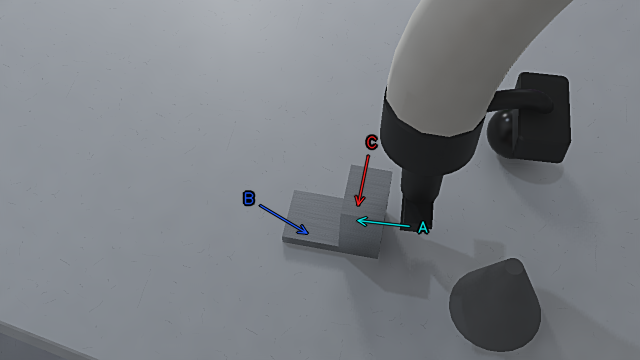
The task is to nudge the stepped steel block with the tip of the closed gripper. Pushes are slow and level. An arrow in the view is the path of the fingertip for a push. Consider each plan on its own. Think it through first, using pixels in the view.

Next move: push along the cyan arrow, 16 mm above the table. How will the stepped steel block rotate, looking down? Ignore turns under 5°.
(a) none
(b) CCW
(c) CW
Center of mass: (355, 214)
Path: (409, 226) to (358, 220)
Looking along the push, its line passes 1 mm right of the center of mass.
That leaves almost no lever to turn it.
Answer: a

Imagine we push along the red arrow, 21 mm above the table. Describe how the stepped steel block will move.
Center of mass: (355, 214)
Path: (368, 155) to (358, 204)
The line of the push goes through the center of mass.
That leaves almost no lever to turn it.
Answer: It slides along with almost no turn.
